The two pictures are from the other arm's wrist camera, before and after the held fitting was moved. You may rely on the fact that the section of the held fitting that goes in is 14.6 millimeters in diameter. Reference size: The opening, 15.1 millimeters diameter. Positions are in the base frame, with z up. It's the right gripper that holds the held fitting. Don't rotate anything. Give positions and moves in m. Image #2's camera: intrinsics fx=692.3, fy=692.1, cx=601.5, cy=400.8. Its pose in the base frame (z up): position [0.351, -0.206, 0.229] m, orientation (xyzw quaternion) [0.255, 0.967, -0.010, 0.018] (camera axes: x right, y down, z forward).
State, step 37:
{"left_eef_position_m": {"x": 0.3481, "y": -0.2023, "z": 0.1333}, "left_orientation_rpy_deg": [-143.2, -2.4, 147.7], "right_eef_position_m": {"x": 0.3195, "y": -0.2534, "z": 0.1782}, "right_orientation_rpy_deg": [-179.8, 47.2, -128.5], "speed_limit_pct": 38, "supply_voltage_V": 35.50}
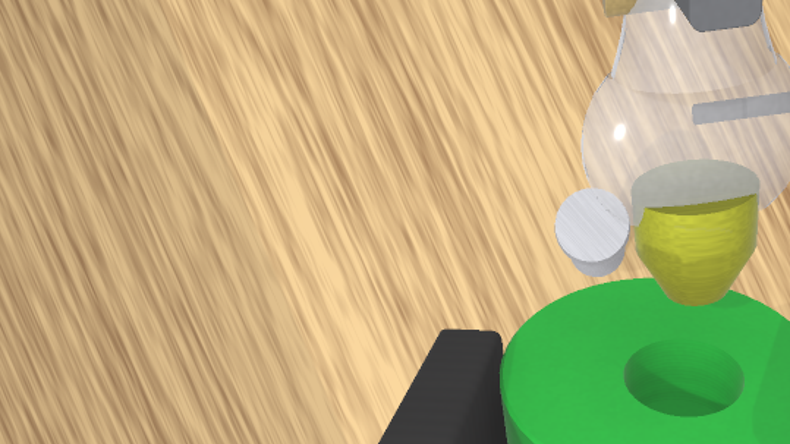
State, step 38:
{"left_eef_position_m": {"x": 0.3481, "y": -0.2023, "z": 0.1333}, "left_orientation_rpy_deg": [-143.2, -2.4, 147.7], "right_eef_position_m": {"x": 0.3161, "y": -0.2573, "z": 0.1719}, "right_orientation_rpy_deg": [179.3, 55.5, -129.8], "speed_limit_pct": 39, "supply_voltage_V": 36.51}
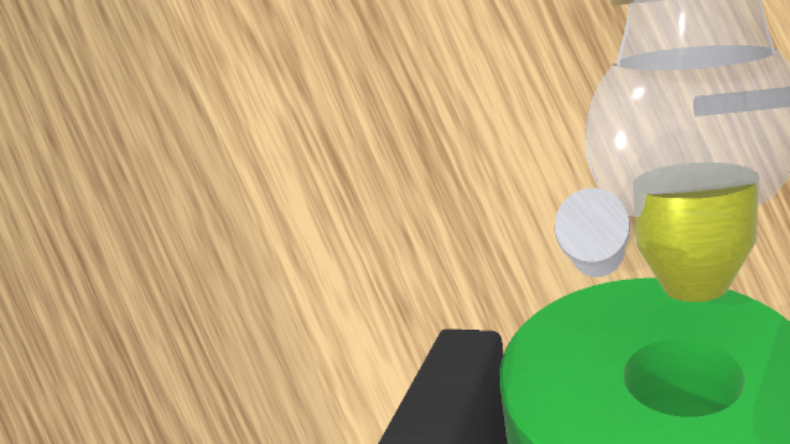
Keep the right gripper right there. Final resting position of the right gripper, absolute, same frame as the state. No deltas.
{"x": 0.3161, "y": -0.2573, "z": 0.1719}
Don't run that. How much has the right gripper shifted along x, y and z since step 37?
{"x": -0.0034, "y": -0.0039, "z": -0.0063}
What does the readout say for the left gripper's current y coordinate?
-0.2023
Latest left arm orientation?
[-143.2, -2.4, 147.7]
